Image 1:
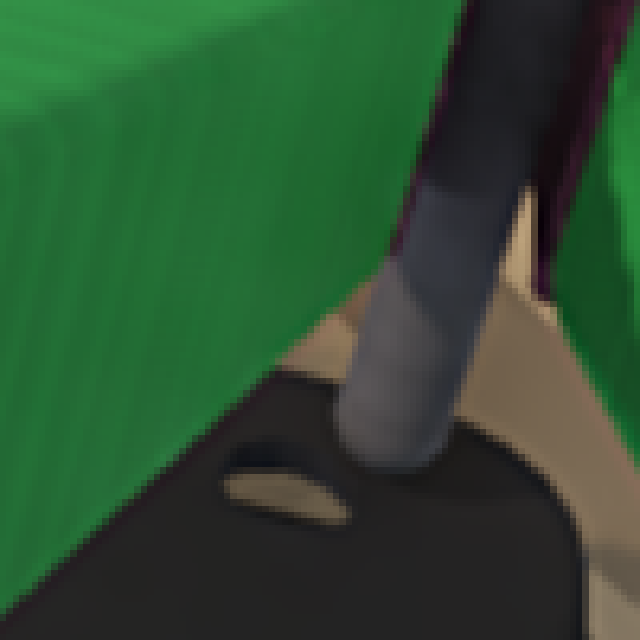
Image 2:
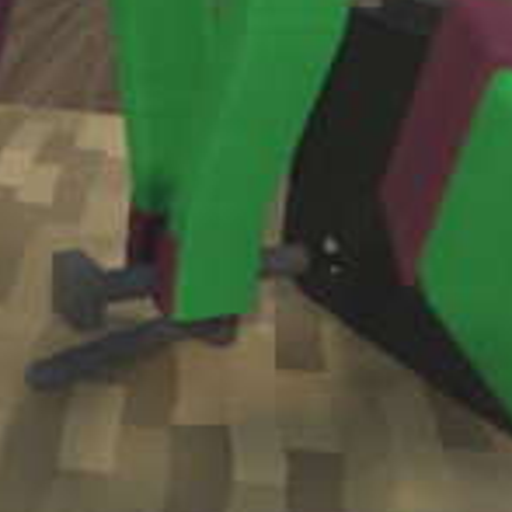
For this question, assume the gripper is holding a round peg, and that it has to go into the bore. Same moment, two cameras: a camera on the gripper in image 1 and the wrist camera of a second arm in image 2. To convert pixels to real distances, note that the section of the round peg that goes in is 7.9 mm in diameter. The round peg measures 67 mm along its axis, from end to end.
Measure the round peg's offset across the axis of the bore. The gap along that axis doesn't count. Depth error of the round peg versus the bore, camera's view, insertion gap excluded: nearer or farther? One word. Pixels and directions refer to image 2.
farther
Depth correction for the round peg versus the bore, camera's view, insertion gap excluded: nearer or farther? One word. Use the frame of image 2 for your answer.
nearer
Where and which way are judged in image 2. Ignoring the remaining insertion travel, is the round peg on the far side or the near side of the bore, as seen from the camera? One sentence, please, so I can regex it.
It is on the far side.
